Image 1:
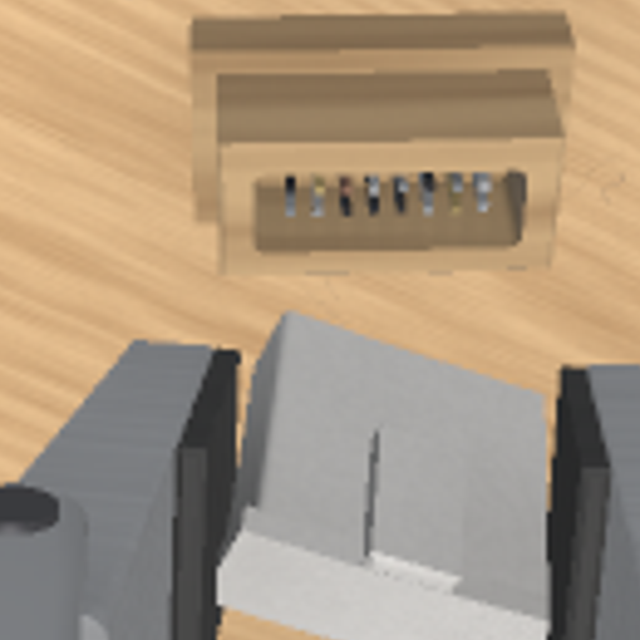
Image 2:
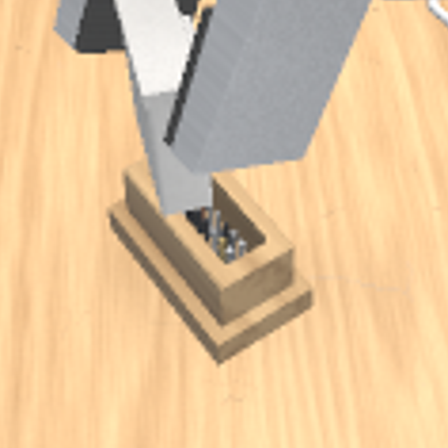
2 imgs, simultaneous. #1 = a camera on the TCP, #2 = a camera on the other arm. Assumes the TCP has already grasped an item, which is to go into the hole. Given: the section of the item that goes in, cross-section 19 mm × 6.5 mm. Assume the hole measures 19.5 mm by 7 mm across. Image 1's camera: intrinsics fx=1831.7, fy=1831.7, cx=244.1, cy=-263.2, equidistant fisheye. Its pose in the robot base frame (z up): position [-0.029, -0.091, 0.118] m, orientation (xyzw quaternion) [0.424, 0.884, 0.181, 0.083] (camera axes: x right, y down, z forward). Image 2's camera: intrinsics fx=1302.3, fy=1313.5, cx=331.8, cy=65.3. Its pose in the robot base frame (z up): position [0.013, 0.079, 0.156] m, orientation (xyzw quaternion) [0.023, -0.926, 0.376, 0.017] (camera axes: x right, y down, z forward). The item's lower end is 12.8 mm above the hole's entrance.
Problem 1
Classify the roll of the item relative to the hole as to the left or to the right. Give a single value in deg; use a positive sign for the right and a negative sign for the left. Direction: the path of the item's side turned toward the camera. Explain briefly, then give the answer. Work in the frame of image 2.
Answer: Across its leading end, its midline runs from (148,165) to (198,154)
Matched to the hole, that would run from (151,171) to (194,149)
So it's rolled about 21° to the left
=> -21

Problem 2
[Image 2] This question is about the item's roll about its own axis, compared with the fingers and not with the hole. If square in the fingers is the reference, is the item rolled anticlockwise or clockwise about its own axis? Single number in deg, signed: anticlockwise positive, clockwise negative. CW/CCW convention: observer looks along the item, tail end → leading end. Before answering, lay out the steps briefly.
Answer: Across its leading end, its midline runs from (148,165) to (198,154)
Square in the fingers, that would run from (151,171) to (194,149)
So it's rolled about 21° clockwise
=> -21

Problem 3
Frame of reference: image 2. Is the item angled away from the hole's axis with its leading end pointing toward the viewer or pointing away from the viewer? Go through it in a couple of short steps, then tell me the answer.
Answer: Leading end at (173,160)
20 mm back along its center line: (156,39)
If it were straight, that would be at (166,49)
The difference has a component of 11.7 px away from the viewer
At about 6.03 px/mm, that's 11.7 / 6.03 = 1.9 mm
Its tail end leans asin(1.9 / 20) = 5° that way, so its leading end points toward the viewer
=> toward

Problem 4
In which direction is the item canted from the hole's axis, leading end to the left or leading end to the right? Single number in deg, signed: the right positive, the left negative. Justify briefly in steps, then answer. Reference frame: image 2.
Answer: Leading end at (173,160)
20 mm back along its center line: (156,39)
If it were straight, that would be at (166,49)
The difference has a component of 10.0 px to the left
At about 8.54 px/mm, that's 10.0 / 8.54 = 1.2 mm
Its tail end leans asin(1.2 / 20) = 3° that way, so its leading end points to the right
=> +3

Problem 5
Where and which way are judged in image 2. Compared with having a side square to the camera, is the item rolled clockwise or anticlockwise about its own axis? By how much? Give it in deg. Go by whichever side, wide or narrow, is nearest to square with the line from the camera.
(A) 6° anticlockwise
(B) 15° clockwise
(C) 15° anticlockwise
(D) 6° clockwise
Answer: A

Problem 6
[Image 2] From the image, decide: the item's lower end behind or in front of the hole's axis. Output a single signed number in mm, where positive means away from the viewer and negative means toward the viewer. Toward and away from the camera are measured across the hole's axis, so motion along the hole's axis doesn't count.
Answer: -2.4

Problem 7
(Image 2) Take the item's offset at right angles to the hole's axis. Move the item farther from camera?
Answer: Yes
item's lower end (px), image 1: (399,382)
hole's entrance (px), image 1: (389,213)
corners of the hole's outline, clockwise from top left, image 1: (252,175), (528,170), (521,247), (252,252)
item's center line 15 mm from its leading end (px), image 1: (388,546)
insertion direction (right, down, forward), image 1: [-0.01, -0.39, 0.92]
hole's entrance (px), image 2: (207,205)
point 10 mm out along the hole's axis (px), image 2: (205,158)
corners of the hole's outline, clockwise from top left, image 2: (147,171), (189,149), (269,240), (225,266)
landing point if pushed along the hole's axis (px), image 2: (177,221)
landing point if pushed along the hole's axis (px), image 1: (386,264)
